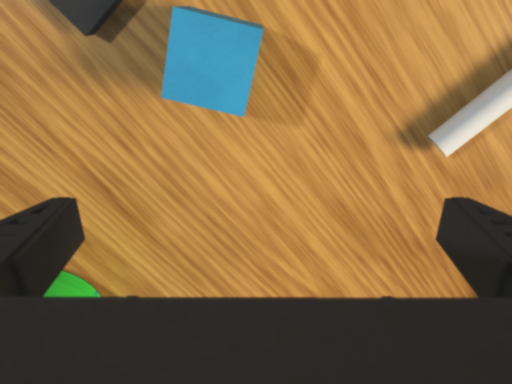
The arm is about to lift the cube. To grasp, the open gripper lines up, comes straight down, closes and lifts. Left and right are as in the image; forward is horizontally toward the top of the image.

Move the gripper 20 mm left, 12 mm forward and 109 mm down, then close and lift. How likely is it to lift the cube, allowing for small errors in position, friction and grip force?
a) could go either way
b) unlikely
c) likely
c

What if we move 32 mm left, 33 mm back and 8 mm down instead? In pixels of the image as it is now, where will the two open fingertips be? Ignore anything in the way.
(17, 289) and (316, 290)
